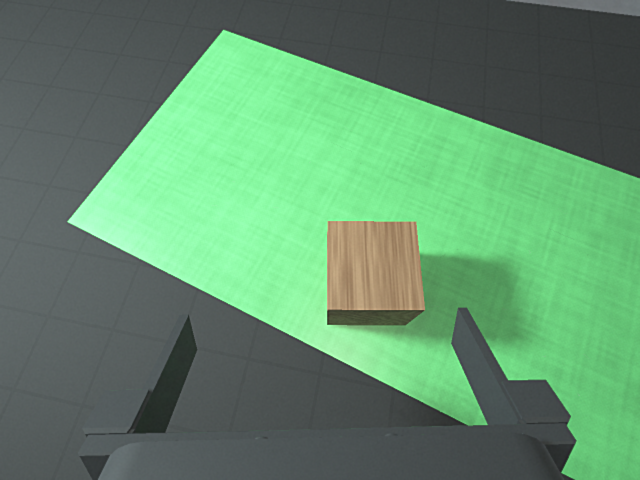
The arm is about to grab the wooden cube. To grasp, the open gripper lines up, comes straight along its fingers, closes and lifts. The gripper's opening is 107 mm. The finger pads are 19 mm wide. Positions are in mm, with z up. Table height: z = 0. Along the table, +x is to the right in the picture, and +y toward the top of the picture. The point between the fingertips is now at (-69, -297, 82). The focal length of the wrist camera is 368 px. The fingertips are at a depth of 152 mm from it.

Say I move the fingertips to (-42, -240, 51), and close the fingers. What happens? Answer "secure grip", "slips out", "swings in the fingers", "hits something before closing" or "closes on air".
secure grip

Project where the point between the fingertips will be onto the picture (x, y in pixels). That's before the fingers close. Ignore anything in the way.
(373, 230)

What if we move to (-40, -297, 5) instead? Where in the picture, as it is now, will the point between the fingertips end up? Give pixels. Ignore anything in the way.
(371, 347)

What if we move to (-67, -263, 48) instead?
(327, 273)
